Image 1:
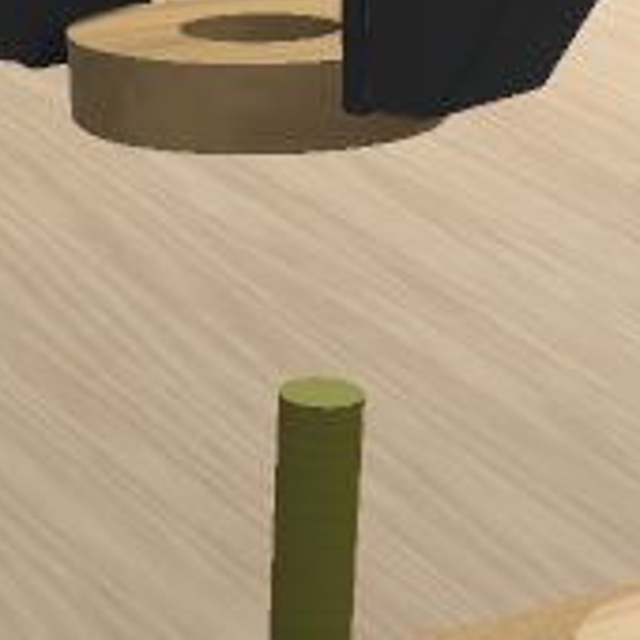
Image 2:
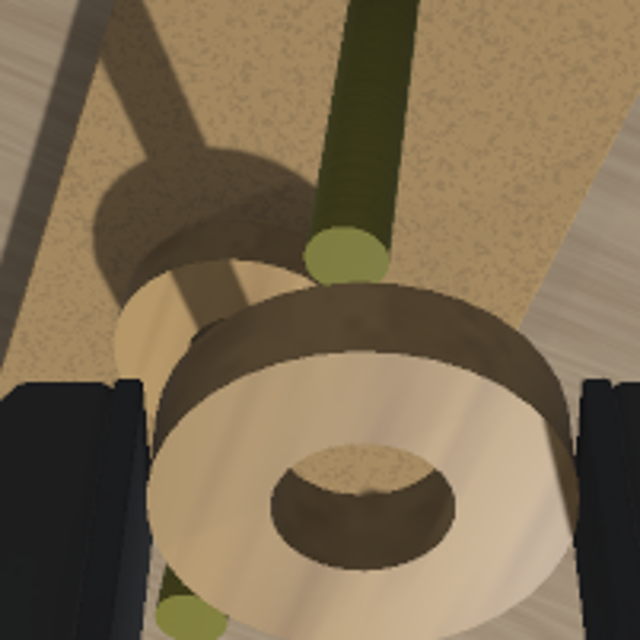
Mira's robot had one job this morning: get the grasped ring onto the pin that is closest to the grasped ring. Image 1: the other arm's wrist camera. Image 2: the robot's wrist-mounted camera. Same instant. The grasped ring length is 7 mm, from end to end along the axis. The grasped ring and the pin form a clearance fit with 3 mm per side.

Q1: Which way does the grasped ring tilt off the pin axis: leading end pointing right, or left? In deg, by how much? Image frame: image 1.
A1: right, 4 degrees
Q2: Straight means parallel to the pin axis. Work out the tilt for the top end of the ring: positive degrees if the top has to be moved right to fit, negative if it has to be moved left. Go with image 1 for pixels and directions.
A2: +4°
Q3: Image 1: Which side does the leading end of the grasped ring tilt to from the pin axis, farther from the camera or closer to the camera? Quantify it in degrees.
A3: closer, 4 degrees
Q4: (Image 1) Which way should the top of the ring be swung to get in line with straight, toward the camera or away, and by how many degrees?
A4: Toward the camera, 4°
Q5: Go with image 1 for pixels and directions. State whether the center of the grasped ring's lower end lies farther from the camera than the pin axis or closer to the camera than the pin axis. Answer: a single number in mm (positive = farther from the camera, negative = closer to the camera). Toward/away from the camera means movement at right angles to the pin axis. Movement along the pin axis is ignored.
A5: -2
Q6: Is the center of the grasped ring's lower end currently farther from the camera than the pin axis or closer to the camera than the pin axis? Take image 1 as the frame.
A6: closer
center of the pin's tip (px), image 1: [321, 392]
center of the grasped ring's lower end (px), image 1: [262, 115]
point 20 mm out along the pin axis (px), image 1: [332, 166]
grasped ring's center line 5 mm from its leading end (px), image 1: [260, 53]
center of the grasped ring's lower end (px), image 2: [362, 433]
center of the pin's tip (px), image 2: [346, 259]
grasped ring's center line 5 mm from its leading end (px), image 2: [362, 486]
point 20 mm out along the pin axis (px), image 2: [321, 432]
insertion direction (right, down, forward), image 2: [0.10, -0.51, 0.86]
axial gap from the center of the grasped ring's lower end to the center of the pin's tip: 24 mm
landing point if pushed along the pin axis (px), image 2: [388, 218]
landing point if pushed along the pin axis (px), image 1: [252, 395]
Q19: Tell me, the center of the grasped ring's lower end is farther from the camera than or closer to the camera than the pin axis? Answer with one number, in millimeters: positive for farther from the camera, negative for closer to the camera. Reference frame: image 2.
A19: -5
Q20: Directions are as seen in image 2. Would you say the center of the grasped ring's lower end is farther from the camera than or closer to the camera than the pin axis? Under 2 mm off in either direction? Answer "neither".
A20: closer
